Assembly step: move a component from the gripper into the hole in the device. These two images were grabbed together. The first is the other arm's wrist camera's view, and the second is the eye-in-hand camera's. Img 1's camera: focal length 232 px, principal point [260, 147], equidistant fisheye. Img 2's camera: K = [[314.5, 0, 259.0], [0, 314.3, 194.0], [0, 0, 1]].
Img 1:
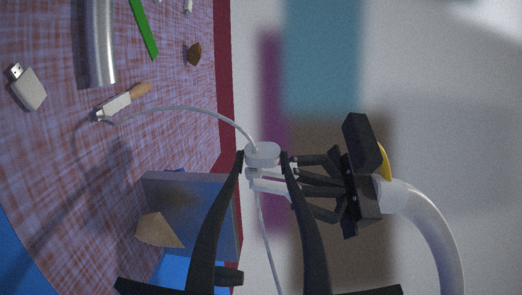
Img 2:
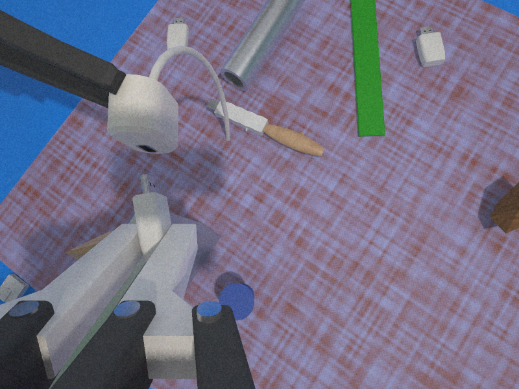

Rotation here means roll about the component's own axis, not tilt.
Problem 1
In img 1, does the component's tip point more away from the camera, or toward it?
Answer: Toward
